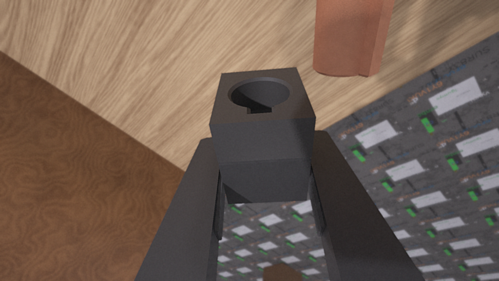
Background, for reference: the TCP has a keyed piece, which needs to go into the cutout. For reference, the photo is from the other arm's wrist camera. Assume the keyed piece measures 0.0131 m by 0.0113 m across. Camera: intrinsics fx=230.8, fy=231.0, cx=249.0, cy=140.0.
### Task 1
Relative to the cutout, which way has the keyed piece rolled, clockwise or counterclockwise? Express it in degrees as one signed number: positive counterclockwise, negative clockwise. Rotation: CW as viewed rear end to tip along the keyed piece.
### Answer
32

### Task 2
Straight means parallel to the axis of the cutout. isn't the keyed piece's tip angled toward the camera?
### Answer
yes

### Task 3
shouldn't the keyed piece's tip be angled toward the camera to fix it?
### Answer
no

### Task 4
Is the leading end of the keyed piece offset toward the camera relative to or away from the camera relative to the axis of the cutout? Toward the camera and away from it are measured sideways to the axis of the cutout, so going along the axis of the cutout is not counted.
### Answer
Away

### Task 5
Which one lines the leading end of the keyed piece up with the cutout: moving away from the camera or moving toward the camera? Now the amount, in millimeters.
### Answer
Toward, 6 mm

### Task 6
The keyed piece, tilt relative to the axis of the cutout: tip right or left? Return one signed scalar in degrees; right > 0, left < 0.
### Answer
1

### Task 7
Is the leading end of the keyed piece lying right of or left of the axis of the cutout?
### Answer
Right
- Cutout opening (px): [259, 90]
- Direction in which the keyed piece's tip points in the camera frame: [0.09, 0.83, 0.55]
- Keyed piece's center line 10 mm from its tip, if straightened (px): [349, 15]
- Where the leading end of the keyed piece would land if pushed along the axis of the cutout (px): [338, 79]
